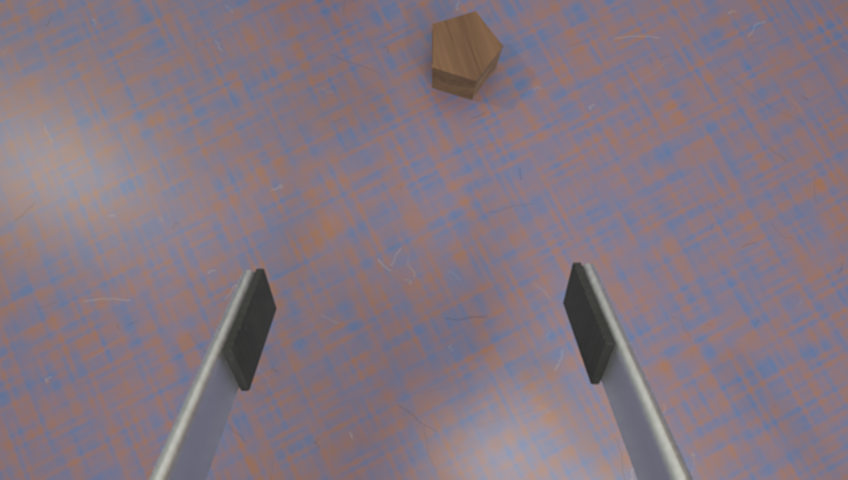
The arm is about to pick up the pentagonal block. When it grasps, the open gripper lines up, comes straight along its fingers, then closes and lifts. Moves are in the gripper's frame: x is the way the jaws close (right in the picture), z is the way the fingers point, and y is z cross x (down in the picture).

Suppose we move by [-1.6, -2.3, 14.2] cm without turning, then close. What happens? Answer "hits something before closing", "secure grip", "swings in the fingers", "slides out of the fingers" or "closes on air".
hits something before closing
